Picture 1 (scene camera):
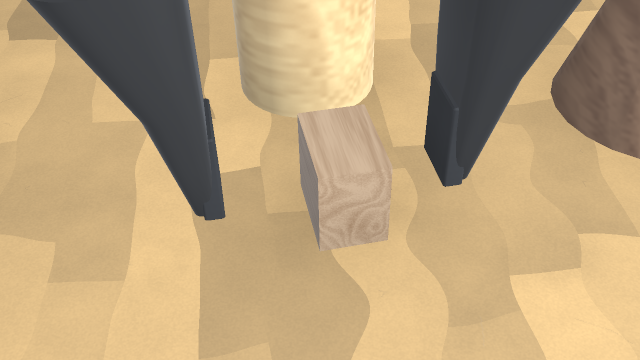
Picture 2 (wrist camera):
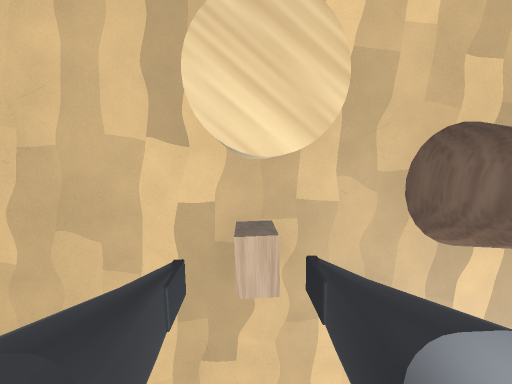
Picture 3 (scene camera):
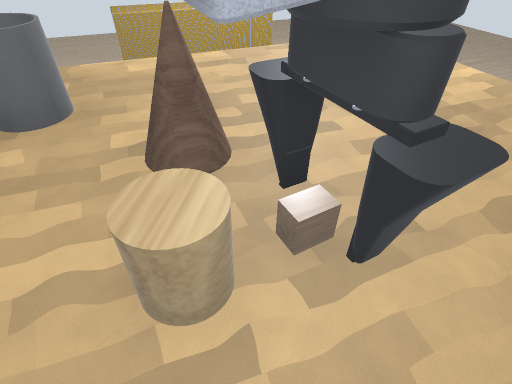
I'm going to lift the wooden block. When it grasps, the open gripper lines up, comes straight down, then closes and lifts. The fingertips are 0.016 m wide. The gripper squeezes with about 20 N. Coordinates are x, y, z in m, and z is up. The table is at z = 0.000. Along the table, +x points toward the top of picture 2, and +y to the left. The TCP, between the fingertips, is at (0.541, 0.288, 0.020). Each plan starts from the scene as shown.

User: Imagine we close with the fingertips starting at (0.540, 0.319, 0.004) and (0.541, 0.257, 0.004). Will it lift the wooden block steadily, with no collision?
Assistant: Yes.

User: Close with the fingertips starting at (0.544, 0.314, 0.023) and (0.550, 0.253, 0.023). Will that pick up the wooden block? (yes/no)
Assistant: yes

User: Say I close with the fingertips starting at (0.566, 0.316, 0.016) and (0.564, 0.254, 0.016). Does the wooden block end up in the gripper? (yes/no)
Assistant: yes

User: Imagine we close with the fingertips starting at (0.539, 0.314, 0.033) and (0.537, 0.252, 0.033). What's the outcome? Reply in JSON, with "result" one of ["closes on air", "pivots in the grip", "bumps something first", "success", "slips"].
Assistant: {"result": "closes on air"}

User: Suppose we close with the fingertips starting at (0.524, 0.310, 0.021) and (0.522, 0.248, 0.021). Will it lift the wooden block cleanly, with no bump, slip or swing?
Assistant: No.

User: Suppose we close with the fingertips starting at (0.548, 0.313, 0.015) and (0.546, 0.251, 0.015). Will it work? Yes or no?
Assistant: Yes

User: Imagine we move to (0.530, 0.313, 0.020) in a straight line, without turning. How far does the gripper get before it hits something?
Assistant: About 0.016 m

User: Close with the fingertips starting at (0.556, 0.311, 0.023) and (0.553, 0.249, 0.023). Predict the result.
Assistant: It's held firmly, and lifts cleanly.

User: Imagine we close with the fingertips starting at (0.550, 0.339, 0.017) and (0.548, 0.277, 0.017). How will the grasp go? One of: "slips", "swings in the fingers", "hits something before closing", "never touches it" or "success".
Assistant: hits something before closing

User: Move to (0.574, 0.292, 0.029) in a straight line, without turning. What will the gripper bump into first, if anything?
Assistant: Nothing

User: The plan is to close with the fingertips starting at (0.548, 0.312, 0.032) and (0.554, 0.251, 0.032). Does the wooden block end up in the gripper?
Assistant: No.

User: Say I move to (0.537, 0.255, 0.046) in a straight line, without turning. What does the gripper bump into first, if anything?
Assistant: Nothing

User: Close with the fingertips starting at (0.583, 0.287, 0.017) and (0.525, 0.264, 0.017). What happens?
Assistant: A finger hits the cylinder on the way in.
